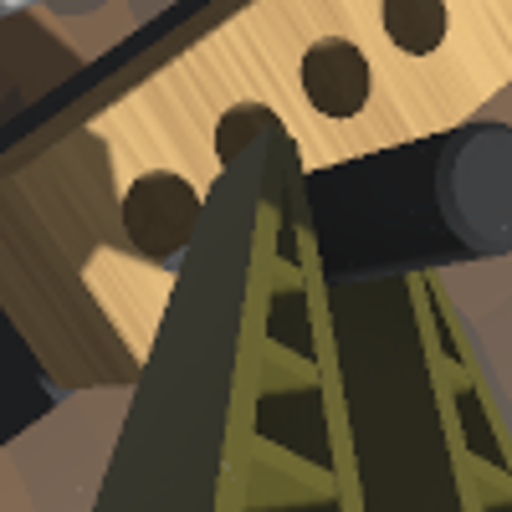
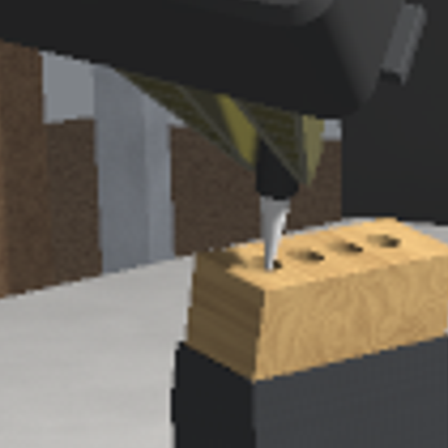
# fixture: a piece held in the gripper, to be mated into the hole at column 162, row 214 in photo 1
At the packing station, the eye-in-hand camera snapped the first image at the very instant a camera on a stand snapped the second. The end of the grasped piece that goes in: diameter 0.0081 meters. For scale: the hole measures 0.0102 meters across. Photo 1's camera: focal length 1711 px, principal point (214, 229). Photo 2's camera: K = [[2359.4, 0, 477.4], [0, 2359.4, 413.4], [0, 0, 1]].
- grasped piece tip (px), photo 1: (168, 265)
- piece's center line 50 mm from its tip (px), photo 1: (419, 205)
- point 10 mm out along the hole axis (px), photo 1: (205, 203)
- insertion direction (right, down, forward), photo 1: [-0.48, 0.11, 0.87]
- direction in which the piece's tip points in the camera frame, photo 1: [-0.46, 0.12, 0.88]
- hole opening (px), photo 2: (264, 263)
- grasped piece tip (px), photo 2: (268, 270)
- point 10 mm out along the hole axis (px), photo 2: (268, 228)
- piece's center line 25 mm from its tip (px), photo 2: (277, 179)
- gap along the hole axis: 0.2 mm
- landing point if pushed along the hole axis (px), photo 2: (268, 271)
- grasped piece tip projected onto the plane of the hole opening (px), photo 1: (168, 265)
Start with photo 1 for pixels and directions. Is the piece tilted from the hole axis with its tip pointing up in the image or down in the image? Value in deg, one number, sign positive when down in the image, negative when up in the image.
1
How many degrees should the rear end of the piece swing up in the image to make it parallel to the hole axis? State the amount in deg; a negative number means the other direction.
-1
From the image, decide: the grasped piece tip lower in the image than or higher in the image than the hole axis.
lower
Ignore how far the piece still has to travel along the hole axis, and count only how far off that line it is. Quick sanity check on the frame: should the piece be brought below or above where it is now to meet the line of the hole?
Above
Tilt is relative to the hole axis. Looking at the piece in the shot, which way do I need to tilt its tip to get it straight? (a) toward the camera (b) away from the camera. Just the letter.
a
